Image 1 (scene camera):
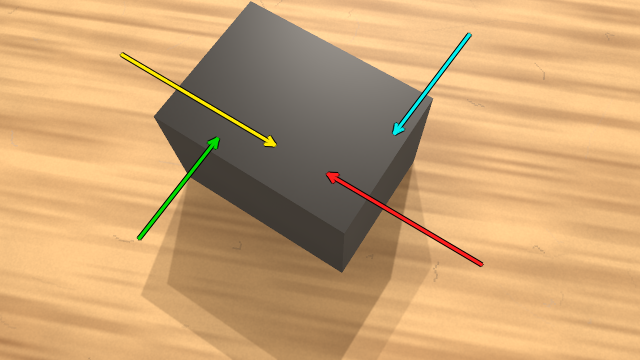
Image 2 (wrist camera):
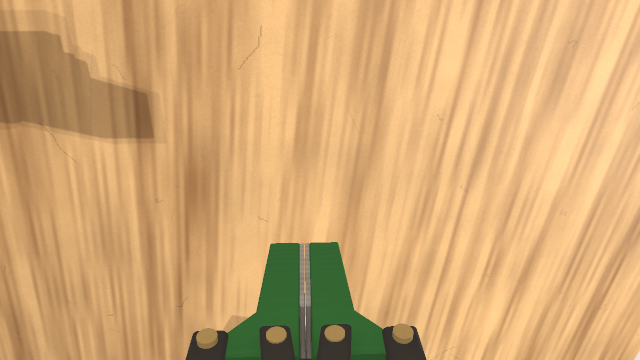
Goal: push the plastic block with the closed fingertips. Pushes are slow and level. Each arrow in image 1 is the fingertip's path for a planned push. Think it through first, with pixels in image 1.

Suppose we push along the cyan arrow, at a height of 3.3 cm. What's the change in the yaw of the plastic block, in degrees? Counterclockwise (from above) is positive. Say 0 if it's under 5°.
Center of mass: [297, 141]
Path: [469, 34] to [394, 133]
Looking along the push, its line passes 2.5 cm left of the center of mass.
Pushing on the left turns it clockwise.
Answer: -25
